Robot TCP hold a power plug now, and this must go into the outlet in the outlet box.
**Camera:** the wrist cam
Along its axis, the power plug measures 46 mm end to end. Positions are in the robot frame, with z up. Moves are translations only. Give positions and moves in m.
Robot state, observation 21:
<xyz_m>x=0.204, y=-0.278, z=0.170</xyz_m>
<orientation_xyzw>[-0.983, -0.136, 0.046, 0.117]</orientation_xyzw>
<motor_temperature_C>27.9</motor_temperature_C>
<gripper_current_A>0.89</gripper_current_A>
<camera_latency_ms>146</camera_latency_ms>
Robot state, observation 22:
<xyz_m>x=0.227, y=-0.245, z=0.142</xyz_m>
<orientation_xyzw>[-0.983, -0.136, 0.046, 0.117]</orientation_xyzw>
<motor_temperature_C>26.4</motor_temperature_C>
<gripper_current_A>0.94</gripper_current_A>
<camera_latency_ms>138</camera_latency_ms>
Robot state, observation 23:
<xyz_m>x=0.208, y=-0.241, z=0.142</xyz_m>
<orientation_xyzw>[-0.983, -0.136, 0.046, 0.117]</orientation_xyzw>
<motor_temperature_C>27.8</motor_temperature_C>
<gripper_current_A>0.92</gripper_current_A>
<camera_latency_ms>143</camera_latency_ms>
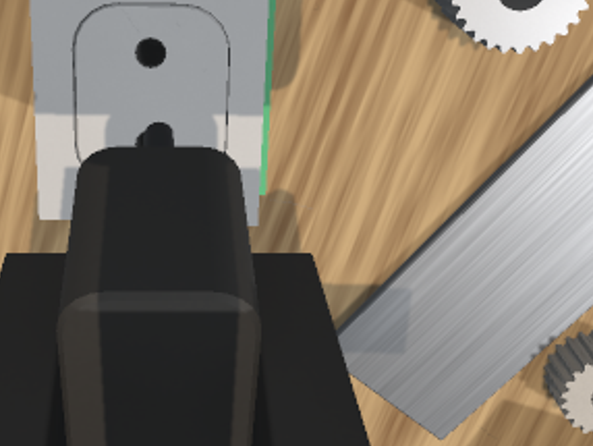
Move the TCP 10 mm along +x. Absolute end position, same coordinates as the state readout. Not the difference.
x=0.218, y=-0.241, z=0.142
